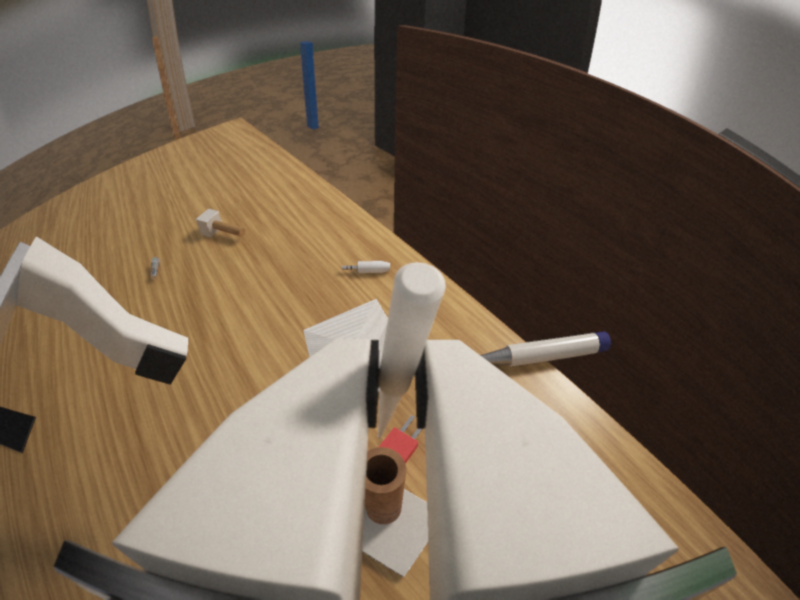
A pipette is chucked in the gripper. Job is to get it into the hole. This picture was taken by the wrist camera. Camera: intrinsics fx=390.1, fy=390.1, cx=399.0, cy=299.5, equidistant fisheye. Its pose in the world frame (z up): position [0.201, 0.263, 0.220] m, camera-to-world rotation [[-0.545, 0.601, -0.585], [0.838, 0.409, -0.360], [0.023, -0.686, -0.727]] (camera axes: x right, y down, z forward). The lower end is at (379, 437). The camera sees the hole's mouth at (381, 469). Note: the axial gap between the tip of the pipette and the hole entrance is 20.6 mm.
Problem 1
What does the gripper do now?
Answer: Swing the pipette's back end 4.3° left and 9.7° to the far side, pivoting on its lower end. Shift the pipette 5 mm to the near side. Then guide it straight in.
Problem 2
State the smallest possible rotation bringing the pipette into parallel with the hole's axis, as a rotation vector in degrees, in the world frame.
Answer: [9, -5, 0]
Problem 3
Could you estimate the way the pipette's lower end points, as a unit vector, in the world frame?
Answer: [-0.09, -0.16, -0.98]
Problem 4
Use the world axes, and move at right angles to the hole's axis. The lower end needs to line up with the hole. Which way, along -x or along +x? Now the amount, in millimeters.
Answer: 4 mm +x
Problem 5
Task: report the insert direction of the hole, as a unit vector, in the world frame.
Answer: [0.00, 0.00, -1.00]
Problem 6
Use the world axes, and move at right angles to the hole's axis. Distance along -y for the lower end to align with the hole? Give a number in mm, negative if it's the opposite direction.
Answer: -3
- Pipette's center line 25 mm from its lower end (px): (384, 416)
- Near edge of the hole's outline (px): (382, 485)
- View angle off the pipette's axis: 14.2°
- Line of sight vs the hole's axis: 18.5°
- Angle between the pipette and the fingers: 67.2°
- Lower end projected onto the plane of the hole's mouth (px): (380, 457)
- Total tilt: 10.6°
